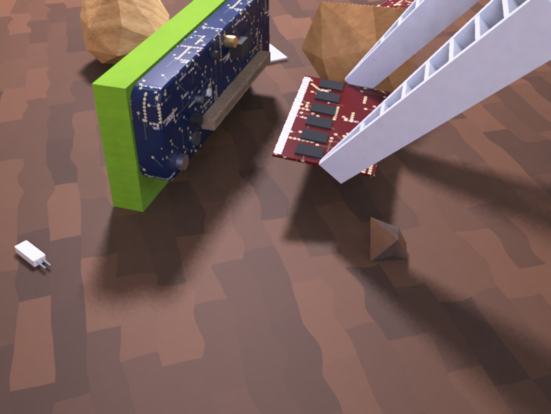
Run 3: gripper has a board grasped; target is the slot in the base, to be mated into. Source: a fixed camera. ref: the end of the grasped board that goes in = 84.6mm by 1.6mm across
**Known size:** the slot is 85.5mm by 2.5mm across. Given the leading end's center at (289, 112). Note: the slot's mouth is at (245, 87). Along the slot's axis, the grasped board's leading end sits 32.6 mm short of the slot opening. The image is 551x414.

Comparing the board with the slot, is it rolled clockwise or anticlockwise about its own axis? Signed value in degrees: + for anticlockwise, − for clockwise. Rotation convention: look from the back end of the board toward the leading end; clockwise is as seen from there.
0

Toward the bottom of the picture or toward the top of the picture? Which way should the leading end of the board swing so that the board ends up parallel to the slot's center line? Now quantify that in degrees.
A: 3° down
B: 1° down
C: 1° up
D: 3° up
A

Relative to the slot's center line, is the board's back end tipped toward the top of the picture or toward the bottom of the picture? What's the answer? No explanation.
down

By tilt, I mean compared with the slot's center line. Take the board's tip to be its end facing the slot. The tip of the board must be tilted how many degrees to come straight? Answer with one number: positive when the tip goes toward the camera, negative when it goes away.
-9°

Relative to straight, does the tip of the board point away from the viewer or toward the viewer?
toward

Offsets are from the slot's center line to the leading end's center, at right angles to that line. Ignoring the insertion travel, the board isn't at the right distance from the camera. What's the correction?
Move it farther from the camera.
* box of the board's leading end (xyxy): [272, 76, 303, 154]
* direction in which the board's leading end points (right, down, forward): [-0.97, -0.21, 0.11]
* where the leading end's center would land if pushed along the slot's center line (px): (230, 103)
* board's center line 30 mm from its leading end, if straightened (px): (346, 120)
